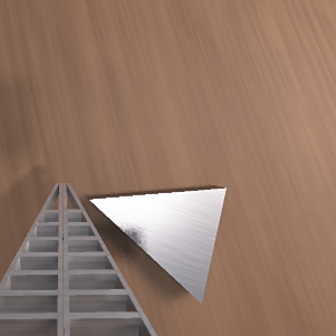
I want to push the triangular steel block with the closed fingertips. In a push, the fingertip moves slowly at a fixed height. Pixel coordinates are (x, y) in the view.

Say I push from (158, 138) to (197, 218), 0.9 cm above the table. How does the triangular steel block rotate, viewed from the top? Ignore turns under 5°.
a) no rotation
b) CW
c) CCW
b

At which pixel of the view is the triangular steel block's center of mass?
(168, 225)

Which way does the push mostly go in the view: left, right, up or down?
down
